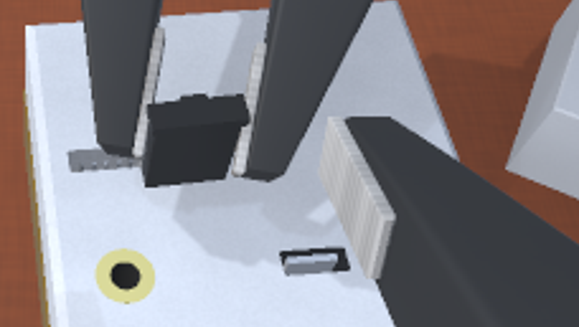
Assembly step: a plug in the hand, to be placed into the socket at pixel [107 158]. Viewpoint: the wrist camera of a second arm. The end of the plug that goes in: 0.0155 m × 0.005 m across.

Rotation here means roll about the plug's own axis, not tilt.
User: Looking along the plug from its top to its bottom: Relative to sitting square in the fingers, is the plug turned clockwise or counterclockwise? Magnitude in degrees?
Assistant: Counterclockwise, 20°
